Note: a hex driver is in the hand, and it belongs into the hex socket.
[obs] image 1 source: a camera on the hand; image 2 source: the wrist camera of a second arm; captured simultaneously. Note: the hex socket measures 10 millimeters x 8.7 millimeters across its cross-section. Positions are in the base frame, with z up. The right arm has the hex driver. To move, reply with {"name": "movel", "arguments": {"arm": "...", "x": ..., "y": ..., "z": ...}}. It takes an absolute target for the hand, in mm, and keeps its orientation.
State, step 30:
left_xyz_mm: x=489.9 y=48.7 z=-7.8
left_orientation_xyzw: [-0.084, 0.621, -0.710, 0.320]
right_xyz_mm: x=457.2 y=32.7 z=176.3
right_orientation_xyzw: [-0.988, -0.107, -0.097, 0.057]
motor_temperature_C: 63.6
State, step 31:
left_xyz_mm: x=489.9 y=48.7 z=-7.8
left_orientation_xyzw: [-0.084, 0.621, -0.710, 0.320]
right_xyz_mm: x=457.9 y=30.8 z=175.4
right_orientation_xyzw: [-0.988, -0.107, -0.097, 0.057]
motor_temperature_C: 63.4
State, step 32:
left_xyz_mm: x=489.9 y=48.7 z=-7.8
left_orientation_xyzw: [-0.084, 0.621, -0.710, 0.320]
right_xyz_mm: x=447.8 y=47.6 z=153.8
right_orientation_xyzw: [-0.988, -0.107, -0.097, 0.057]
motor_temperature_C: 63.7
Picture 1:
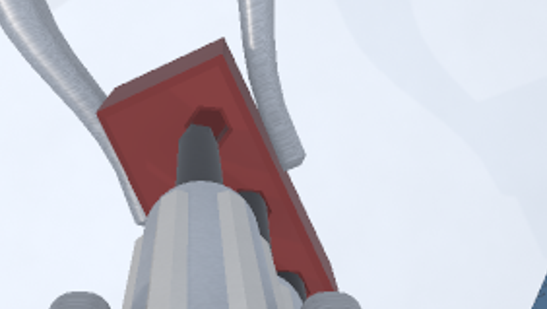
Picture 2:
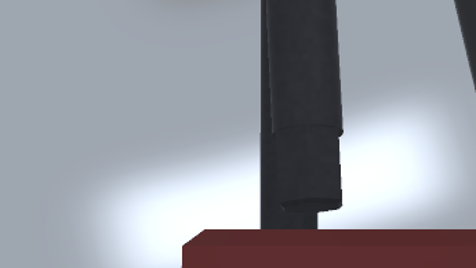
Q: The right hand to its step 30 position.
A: {"name": "movel", "arguments": {"arm": "right", "x": 457.2, "y": 32.7, "z": 176.3}}
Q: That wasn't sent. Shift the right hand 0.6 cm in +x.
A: {"name": "movel", "arguments": {"arm": "right", "x": 453.8, "y": 47.6, "z": 153.8}}
